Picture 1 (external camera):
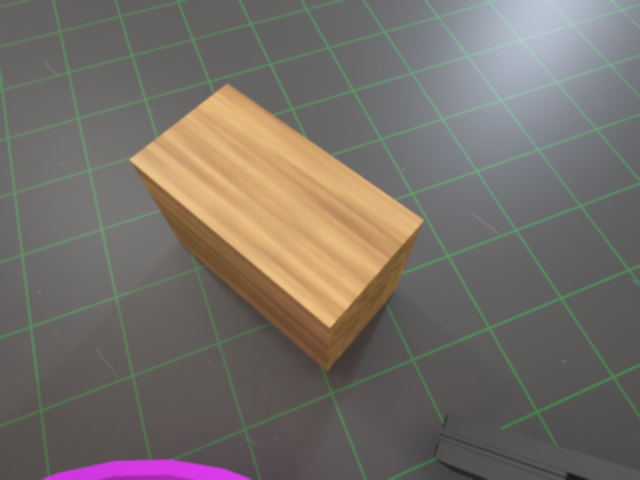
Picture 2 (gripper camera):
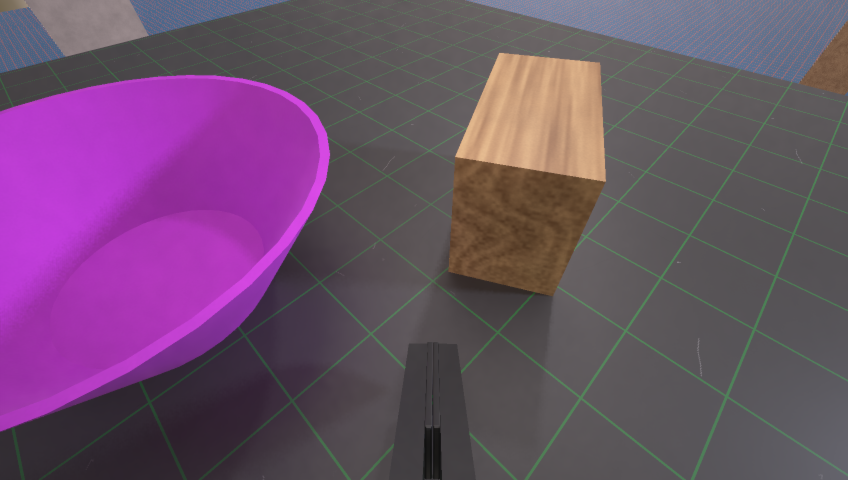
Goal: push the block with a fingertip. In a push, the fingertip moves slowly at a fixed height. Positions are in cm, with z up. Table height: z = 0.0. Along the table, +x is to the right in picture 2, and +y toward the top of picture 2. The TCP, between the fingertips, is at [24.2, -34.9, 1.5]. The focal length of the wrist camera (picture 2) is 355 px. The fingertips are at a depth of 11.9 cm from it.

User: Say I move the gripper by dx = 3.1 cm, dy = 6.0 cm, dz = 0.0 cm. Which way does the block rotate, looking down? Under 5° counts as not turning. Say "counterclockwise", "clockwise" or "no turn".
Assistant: no turn
